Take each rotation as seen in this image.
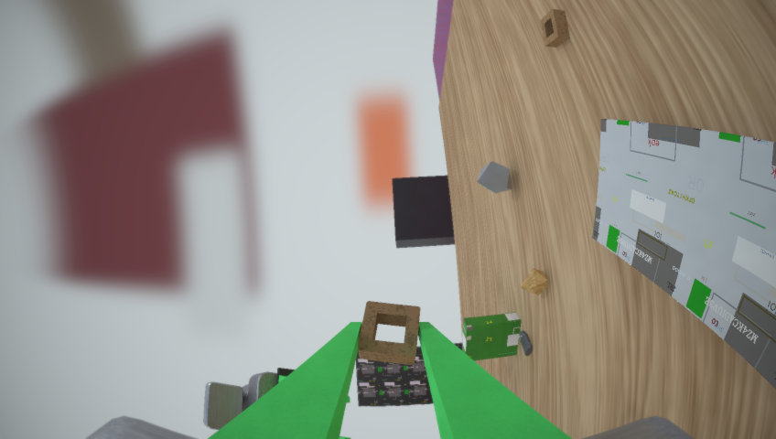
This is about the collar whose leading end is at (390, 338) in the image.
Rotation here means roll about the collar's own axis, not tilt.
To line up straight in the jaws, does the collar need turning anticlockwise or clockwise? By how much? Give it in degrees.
7° anticlockwise
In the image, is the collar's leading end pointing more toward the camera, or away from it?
Away
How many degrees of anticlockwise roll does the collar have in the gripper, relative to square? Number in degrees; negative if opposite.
-7
